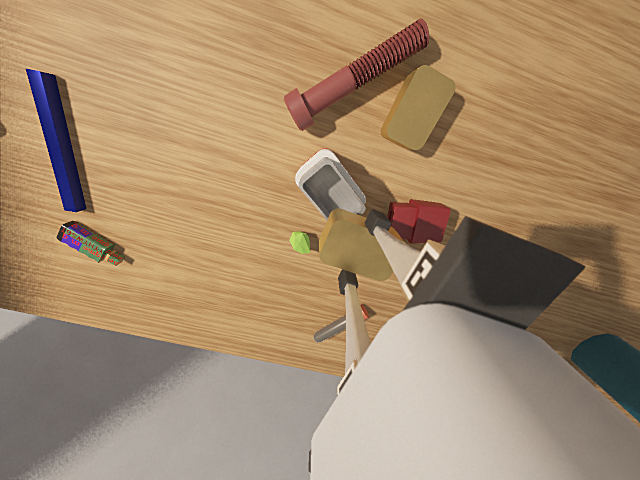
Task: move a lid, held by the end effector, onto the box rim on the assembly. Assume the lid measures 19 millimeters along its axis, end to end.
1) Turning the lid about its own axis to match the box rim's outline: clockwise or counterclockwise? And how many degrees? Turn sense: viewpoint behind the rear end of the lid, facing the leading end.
30° clockwise
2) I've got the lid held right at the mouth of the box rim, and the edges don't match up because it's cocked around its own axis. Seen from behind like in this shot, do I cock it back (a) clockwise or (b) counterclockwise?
a
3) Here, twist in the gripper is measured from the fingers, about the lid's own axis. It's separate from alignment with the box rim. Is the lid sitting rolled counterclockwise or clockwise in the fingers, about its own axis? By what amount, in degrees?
0°
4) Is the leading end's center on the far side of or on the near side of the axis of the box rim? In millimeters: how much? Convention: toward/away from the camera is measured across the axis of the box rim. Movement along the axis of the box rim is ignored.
29 mm to the far side
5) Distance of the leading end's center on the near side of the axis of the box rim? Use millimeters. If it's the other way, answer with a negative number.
-29
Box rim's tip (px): [332, 197]
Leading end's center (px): [357, 237]
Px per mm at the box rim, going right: 1.6
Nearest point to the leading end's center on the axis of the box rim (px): [333, 199]
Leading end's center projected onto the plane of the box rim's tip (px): [355, 233]
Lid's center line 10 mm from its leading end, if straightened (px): [359, 244]
